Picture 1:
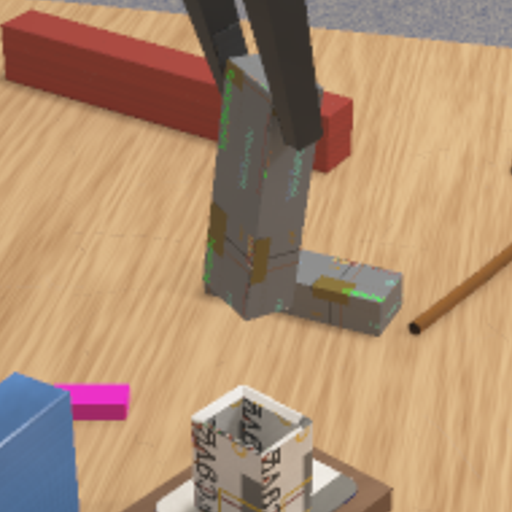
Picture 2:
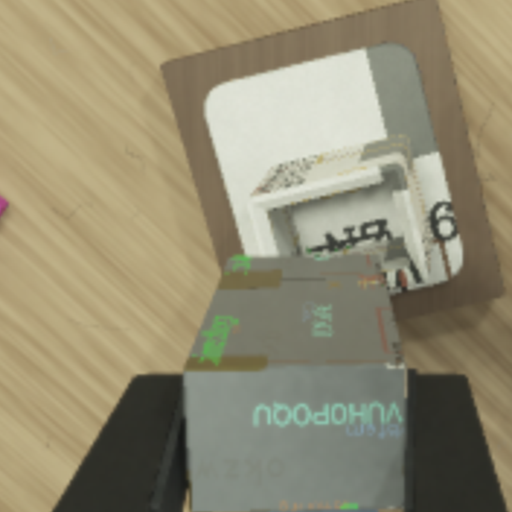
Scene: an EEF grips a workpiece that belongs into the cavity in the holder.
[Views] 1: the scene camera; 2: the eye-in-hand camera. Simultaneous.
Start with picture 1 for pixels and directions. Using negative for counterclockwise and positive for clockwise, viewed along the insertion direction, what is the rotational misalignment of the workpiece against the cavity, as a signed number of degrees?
+14°
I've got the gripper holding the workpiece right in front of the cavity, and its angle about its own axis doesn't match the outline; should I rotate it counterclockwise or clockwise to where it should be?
Rotate it 14° counterclockwise.
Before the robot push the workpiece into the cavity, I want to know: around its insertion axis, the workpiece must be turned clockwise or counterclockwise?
Counterclockwise
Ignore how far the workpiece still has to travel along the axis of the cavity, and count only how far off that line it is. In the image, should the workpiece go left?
No
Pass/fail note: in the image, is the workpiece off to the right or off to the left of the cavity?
Off to the left
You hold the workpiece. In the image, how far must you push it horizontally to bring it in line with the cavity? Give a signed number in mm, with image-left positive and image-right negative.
-1.1 mm
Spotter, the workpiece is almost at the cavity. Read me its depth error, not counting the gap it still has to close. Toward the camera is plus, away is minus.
-1.0 mm
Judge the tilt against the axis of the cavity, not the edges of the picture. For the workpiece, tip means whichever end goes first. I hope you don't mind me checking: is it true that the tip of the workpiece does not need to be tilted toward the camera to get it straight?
No
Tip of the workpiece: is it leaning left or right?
Left.
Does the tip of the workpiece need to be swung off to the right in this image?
Yes.
